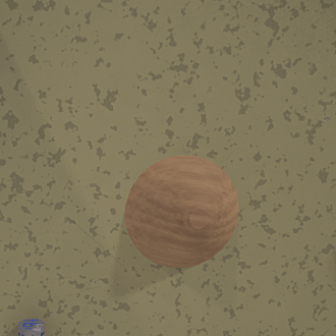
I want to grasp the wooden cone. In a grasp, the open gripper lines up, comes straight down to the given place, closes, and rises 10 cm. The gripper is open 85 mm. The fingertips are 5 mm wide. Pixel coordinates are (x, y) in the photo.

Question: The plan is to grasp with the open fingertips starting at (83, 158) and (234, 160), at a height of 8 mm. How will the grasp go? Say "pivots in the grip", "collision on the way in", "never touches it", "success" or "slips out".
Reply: never touches it
